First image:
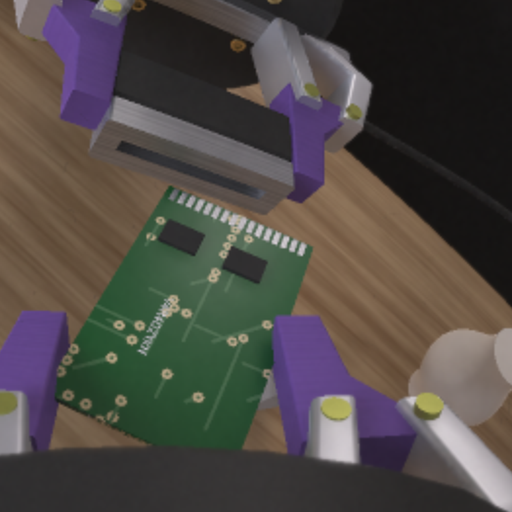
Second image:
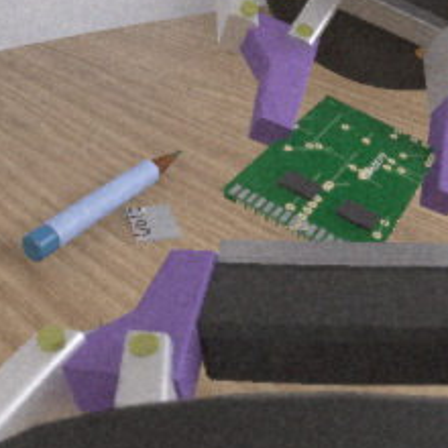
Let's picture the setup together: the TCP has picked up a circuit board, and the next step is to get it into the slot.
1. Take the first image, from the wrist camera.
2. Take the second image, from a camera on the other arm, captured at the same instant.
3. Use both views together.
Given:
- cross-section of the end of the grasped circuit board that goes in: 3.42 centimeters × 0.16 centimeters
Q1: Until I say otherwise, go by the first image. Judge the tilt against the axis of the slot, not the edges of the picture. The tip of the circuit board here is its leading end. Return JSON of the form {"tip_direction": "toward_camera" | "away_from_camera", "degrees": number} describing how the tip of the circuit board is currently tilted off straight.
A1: {"tip_direction": "away_from_camera", "degrees": 11}
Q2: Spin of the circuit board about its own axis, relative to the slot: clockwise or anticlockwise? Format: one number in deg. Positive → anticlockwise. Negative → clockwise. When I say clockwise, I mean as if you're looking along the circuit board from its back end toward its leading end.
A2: +18
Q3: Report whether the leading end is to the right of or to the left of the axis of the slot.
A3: right
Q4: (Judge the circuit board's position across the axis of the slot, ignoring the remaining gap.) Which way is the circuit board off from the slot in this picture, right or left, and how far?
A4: Right, 10.5 mm
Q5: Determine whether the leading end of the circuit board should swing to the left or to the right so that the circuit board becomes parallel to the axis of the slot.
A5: left
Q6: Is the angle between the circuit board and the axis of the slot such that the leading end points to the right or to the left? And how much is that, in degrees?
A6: right, 18°
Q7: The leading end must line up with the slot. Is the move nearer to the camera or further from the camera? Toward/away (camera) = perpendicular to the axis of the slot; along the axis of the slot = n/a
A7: nearer
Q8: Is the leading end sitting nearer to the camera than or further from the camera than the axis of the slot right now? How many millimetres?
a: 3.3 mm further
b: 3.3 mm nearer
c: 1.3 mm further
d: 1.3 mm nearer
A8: a
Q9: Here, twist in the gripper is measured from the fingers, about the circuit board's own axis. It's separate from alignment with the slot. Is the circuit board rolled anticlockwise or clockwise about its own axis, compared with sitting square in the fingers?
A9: clockwise
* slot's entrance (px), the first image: (194, 171)
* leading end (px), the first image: (240, 217)
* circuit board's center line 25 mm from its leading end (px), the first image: (200, 303)
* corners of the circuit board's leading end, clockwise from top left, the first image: (169, 184), (313, 246), (311, 250), (168, 189)
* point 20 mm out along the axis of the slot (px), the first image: (189, 248)
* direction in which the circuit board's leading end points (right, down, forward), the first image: [0.39, -0.69, 0.62]
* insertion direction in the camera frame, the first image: [0.07, -0.85, 0.52]
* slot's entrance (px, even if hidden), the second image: (345, 271)
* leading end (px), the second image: (292, 231)
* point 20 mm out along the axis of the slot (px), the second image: (346, 213)
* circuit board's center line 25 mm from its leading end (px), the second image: (340, 174)
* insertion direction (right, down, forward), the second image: [-0.03, 0.49, -0.87]
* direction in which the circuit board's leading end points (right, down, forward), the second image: [-0.39, 0.47, -0.79]
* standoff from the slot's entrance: 9.8 mm
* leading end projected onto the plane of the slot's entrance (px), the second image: (287, 261)
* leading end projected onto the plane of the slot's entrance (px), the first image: (240, 181)
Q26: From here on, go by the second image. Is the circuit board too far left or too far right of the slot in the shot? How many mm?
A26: Left, 11.0 mm
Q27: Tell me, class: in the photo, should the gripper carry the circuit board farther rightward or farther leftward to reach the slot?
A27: It should carry it farther rightward.
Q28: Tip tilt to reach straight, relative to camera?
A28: 3° toward the camera.
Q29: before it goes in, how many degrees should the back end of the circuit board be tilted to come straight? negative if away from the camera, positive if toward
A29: -3°
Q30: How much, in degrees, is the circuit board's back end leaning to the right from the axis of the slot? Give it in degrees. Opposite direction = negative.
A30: +21
